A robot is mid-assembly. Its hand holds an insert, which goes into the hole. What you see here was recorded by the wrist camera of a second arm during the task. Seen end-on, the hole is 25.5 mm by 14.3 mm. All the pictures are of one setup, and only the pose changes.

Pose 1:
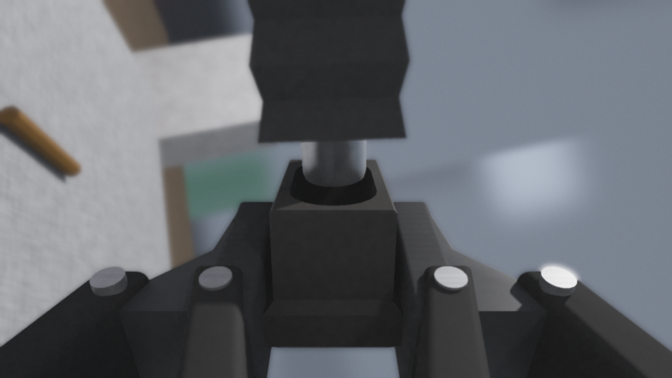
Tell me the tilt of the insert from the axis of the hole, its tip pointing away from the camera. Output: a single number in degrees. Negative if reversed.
7
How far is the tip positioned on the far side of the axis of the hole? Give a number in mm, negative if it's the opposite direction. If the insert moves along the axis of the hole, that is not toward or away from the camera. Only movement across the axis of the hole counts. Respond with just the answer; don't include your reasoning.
6
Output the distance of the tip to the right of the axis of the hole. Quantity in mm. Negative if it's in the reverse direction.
0
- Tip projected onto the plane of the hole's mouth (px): [334, 170]

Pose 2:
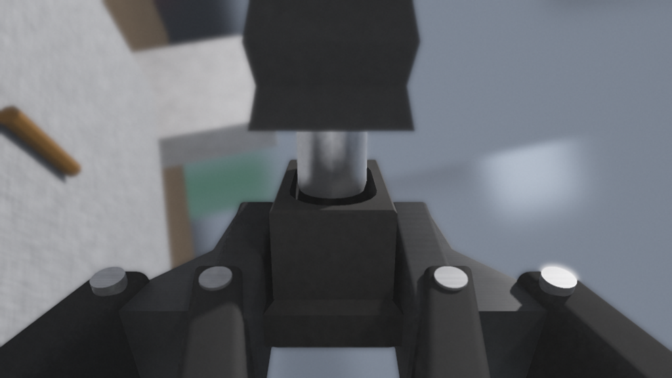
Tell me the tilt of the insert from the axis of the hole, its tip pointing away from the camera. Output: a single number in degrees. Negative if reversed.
0
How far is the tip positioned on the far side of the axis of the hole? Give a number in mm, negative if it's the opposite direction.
0
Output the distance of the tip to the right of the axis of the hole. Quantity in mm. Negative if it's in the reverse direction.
0
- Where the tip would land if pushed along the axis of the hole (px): [332, 180]

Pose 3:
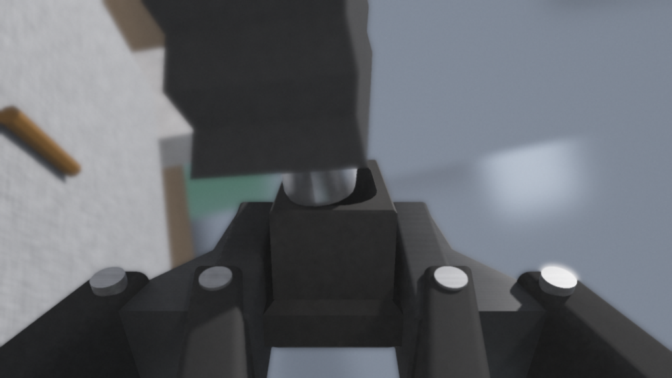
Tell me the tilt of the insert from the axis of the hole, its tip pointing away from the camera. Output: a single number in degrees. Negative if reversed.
10
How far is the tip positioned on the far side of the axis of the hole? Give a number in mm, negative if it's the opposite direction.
-3
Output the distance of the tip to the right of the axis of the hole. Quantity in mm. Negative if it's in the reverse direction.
-1
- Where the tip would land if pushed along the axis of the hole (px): [324, 185]

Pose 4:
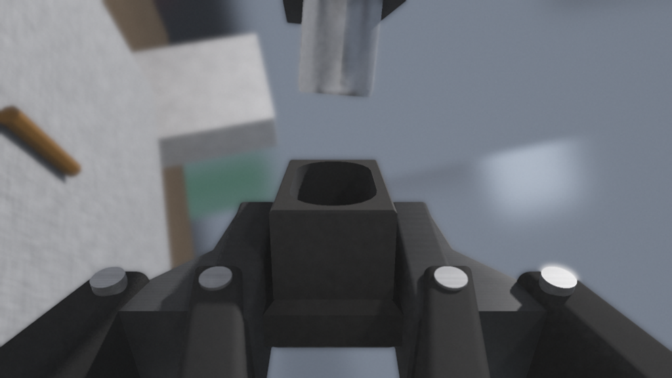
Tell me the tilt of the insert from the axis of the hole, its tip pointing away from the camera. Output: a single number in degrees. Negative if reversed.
-6
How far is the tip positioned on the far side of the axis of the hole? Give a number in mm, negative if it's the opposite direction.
-2
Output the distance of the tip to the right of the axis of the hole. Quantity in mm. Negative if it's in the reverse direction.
0
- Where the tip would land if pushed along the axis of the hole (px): [332, 184]

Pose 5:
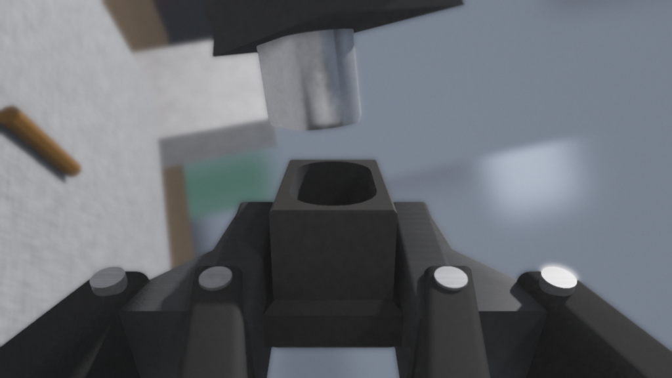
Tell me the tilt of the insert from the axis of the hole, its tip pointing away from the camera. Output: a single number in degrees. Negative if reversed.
-3
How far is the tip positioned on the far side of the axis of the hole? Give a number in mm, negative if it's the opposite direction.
0
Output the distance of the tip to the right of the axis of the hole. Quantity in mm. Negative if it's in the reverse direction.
-3
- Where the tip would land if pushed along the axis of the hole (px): [313, 179]

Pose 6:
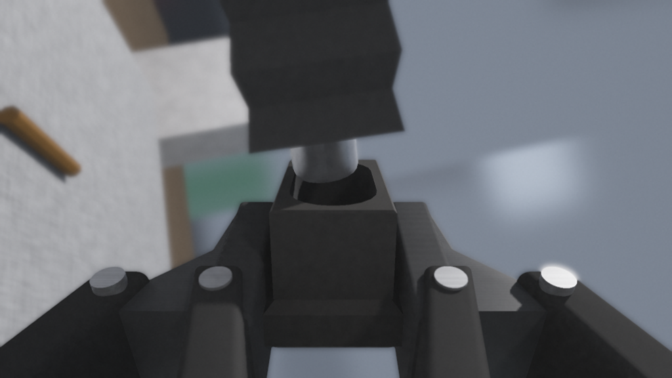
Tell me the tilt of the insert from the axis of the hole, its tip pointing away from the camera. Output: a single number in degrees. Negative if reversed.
10
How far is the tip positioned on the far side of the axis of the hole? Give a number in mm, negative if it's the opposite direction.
4
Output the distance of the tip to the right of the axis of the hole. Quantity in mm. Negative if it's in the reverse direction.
-2
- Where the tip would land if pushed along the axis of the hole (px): [323, 173]

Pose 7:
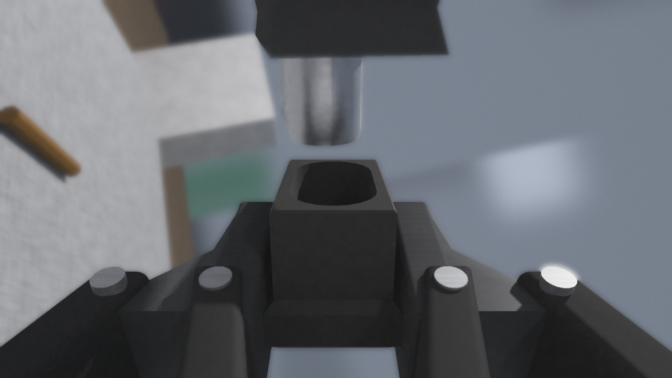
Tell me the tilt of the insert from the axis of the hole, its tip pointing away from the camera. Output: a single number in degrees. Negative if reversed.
3
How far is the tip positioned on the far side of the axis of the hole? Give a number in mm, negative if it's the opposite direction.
-2
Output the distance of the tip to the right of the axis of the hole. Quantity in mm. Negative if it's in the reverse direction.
-2
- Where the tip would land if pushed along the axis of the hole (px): [319, 182]

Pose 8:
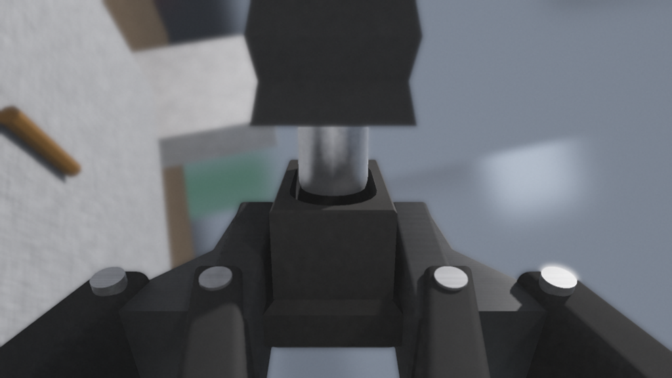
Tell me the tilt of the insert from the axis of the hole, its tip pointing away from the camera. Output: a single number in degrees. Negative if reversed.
0
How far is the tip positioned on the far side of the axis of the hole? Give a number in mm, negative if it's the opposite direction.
0
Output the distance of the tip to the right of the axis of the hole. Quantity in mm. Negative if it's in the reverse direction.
0
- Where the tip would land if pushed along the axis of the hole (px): [333, 179]
